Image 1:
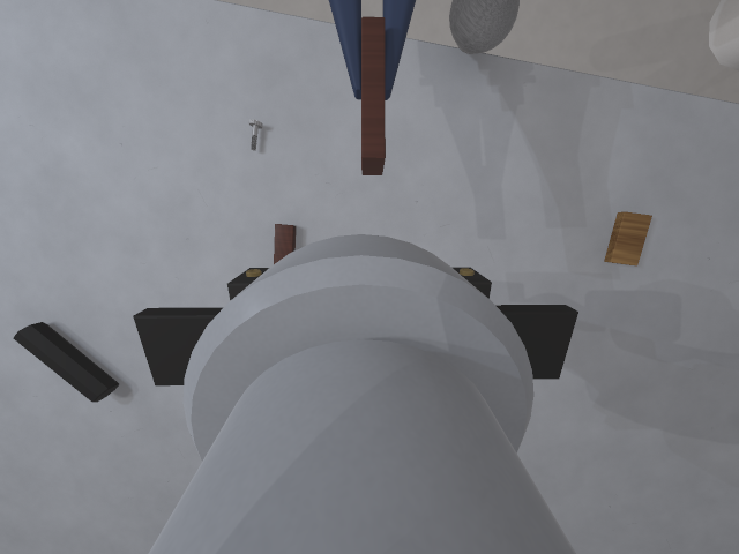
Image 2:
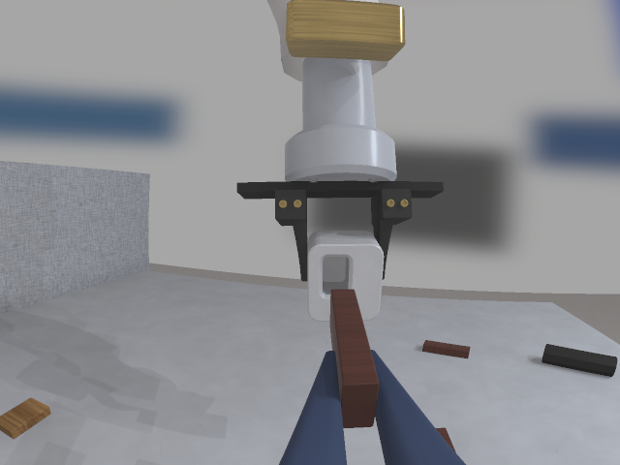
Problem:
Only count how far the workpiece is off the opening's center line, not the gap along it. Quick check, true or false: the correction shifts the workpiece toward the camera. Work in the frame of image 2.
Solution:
False
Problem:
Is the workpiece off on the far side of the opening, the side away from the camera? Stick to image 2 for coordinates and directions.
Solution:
No
